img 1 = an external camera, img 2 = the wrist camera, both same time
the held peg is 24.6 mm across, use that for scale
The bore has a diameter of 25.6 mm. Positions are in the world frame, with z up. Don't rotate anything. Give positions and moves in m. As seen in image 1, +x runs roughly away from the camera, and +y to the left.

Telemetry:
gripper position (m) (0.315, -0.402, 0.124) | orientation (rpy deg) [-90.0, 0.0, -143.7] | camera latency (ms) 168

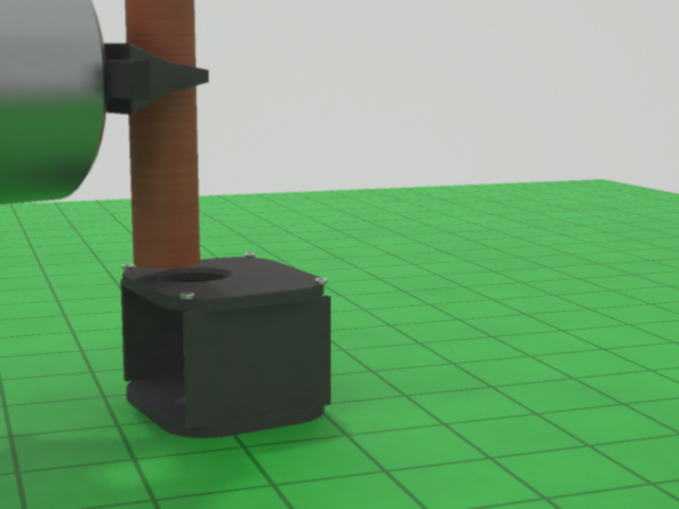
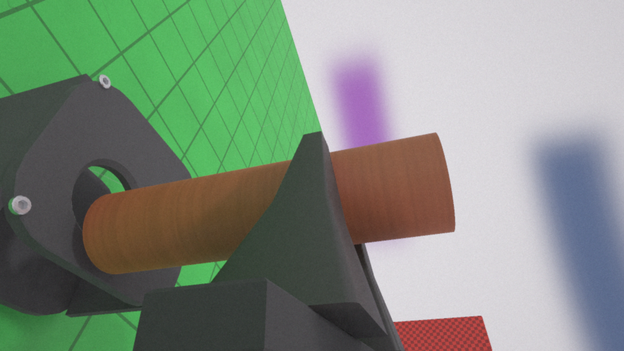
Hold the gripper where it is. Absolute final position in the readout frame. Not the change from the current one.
(0.315, -0.402, 0.124)

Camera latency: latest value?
168 ms
